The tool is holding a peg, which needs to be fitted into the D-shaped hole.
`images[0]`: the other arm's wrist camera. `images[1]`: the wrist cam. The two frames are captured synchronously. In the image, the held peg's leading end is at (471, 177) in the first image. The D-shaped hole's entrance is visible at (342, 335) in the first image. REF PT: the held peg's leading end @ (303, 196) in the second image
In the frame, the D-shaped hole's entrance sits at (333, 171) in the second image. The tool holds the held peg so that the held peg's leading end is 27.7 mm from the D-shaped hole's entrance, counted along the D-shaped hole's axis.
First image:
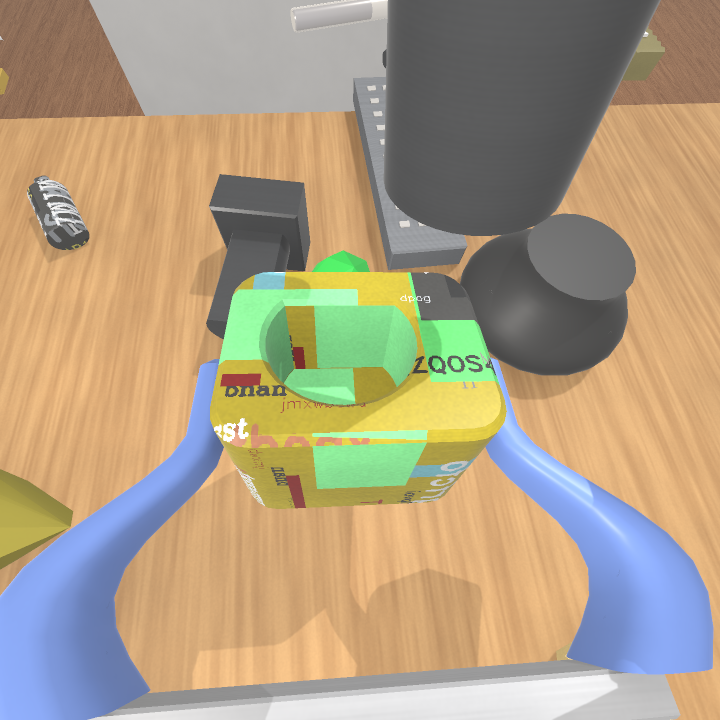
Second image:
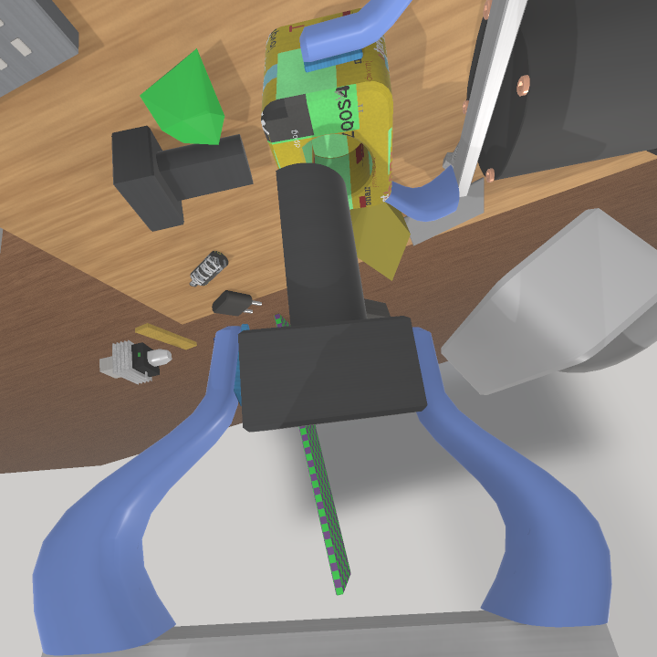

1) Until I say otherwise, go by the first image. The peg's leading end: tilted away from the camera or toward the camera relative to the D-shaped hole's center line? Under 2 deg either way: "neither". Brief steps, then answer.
If it were straight, the peg would be seen about 66° from end-on
It's seen about 59° from end-on
Its back end leans 66 - 59 = 7° toward the camera, so its leading end points away from the camera
Final answer: Away

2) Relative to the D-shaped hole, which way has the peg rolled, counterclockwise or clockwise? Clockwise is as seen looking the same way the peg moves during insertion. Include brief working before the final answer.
Across its leading end, its midline runs from (384, 171) to (563, 182)
Matched to the D-shaped hole, that would run from (384, 184) to (558, 170)
So it's rolled about 14° clockwise
Final answer: Clockwise

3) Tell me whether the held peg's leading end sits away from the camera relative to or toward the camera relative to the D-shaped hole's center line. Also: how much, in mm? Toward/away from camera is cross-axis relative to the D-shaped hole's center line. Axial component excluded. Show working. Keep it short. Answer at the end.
The first image: leading end at (471, 177), D-shaped hole at (342, 335)
The second image: leading end at (303, 196), D-shaped hole at (333, 171)
Let g be the gap along the axis, d the offset away from the first image's camera, and s the offset to the right in the first image
s ≈ 16.7 mm
In the first image it looks 24.4 mm out along the axis: 0.65 g + 0.74 d - 0.14 s = 24.4
In the second image it looks -9.3 mm across the axis (right is positive): -0.99 d + 0.12 s = -9.3
Solving: g = 28.1 mm, d = 11.4 mm
Final answer: Away, 11.4 mm
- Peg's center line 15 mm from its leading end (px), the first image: (501, 51)
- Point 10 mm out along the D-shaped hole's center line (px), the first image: (343, 298)
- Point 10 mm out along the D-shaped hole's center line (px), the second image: (333, 192)
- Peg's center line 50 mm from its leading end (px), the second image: (322, 357)
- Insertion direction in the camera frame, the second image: [-0.02, -0.94, 0.35]
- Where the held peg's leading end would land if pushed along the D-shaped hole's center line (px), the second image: (303, 129)
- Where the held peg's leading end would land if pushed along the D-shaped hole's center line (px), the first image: (430, 309)
